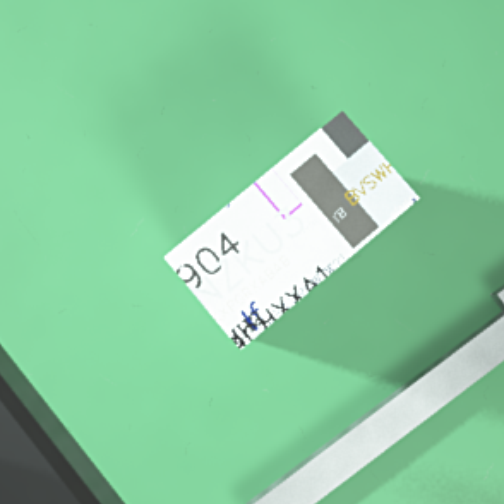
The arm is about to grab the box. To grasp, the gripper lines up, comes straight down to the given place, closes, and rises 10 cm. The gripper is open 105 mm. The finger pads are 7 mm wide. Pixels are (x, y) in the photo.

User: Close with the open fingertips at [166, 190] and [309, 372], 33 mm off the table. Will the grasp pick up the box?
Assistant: Yes
